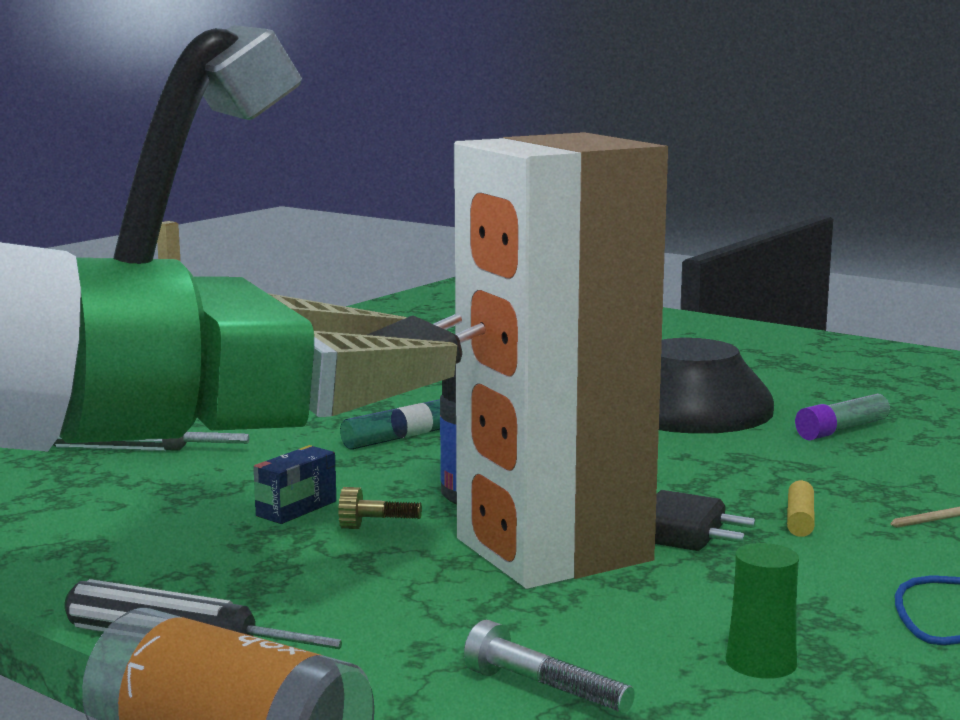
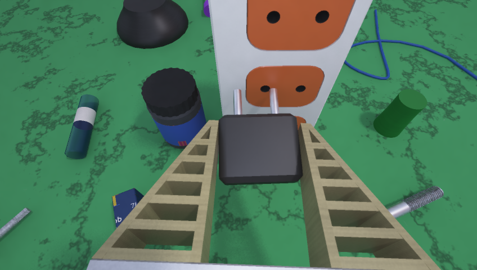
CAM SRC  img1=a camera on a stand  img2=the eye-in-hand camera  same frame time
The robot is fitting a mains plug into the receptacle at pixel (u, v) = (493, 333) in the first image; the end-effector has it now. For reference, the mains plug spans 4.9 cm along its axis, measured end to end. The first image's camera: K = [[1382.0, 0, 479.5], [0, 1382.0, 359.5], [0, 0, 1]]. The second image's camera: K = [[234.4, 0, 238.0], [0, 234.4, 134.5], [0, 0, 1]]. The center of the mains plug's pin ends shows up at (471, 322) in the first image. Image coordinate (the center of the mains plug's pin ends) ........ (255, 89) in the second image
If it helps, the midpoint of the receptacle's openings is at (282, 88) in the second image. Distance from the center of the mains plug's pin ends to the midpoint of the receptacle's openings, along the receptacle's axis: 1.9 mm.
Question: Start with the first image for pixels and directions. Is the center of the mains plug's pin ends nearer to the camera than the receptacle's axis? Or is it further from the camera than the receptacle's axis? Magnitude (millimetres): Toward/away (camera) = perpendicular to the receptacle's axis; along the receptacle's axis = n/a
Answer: Further, 14.1 mm

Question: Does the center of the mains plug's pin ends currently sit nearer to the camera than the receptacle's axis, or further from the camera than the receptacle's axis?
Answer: Further

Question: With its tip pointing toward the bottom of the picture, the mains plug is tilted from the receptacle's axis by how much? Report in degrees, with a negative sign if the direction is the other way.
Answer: -14.6

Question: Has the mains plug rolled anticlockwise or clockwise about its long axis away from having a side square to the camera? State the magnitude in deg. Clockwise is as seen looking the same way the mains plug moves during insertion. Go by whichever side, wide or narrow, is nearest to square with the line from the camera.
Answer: Clockwise, 23.9 degrees
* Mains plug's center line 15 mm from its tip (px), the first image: (441, 335)
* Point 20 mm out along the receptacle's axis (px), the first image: (450, 338)
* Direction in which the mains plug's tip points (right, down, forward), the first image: [0.83, -0.37, 0.42]
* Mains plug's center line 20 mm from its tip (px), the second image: (257, 125)
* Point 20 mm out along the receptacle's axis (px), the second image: (286, 119)
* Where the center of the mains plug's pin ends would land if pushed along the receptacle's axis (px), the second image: (255, 87)
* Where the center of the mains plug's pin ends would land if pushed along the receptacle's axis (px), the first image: (475, 322)

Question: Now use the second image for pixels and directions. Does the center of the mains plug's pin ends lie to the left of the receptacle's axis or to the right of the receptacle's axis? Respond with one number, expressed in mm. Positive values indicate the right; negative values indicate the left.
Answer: -14.7

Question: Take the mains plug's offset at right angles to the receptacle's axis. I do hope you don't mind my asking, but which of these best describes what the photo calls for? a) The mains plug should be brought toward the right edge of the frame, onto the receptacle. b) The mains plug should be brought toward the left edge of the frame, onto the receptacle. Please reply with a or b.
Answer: a
